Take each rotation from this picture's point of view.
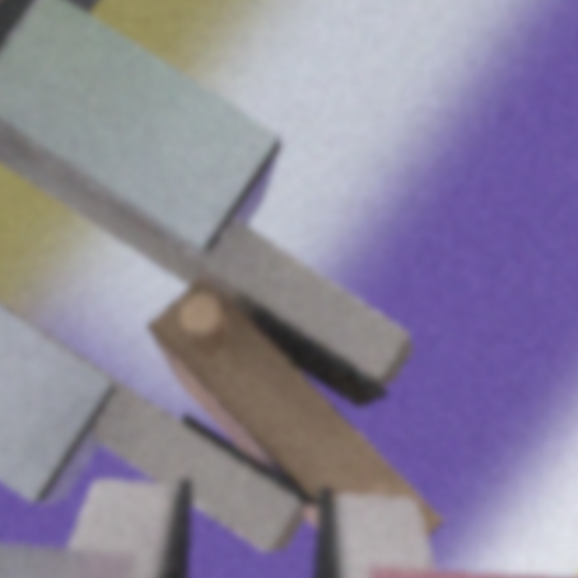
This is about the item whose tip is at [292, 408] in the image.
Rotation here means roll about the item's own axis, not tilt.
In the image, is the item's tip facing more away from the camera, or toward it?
toward
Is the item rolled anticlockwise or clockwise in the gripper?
clockwise
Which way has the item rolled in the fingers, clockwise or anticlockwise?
clockwise
